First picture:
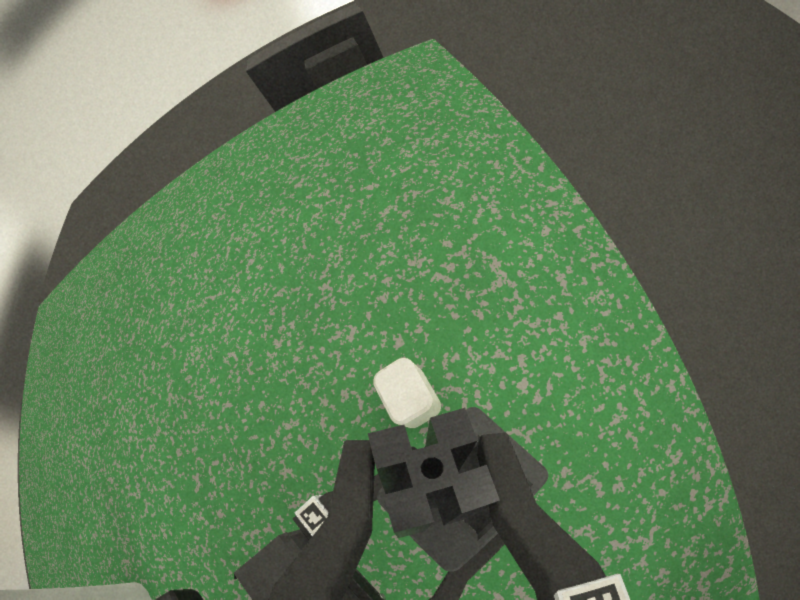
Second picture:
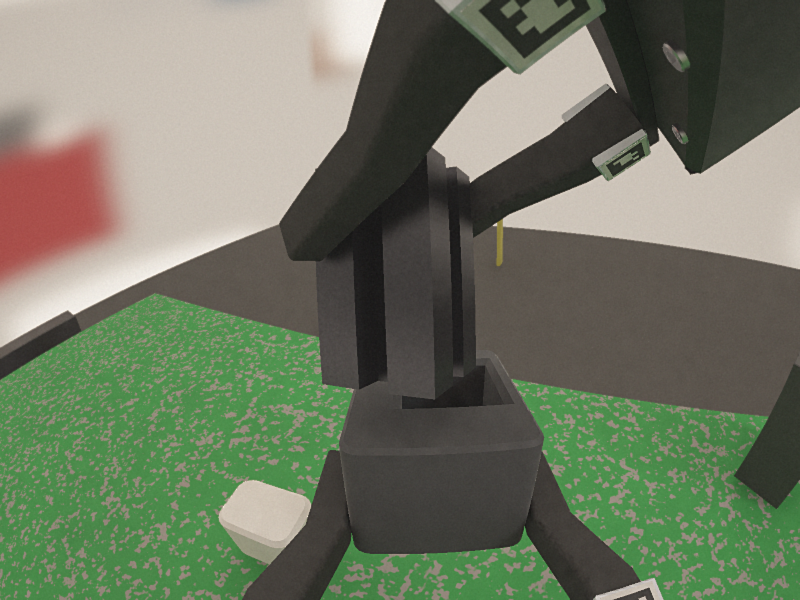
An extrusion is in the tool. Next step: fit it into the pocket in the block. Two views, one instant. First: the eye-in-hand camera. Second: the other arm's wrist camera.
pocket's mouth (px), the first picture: [478, 487]
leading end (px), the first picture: [423, 495]
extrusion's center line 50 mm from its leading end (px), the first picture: [431, 470]
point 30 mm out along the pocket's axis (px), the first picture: [483, 485]
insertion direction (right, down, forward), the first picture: [0.15, 0.51, 0.85]
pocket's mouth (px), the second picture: [448, 380]
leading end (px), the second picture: [403, 376]
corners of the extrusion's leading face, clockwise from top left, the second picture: [322, 384], [383, 360], [475, 367], [434, 399]
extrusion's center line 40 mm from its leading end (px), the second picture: [398, 221]
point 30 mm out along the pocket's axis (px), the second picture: [449, 288]
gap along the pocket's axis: 10.8 mm
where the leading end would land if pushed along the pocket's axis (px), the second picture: [404, 411]
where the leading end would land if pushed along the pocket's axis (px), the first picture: [425, 495]
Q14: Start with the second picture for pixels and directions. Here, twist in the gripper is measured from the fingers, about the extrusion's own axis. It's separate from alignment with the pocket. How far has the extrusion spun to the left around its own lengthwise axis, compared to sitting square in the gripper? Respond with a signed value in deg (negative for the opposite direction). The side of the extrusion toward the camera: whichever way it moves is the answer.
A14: -13.5
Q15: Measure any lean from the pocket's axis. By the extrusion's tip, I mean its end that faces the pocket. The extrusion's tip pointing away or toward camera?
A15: toward
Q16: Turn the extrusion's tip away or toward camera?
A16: away
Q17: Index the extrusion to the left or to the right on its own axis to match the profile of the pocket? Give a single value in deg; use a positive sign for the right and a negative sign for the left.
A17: 26.7
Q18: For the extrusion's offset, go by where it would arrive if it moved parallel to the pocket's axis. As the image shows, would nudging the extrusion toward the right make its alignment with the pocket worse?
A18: No
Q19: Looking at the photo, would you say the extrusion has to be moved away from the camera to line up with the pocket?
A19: Yes
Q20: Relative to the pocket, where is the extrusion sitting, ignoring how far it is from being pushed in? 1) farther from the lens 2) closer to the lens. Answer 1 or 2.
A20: 2
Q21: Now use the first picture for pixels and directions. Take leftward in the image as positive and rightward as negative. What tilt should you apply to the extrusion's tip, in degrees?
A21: -7.5°
